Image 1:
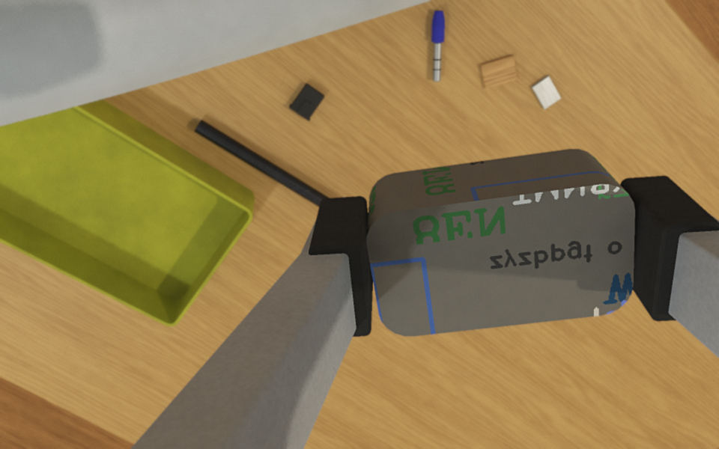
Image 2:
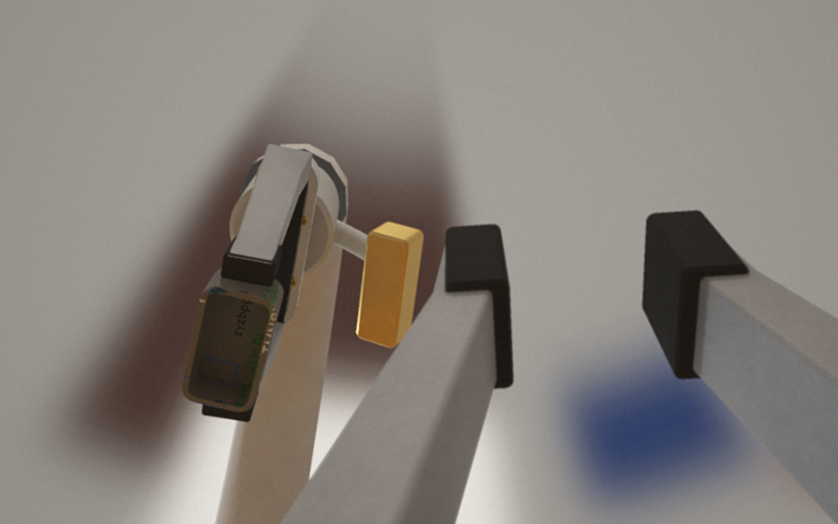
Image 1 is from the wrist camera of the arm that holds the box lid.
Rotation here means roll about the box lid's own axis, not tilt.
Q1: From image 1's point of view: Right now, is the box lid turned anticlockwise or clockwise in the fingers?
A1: Anticlockwise
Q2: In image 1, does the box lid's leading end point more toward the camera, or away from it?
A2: Away
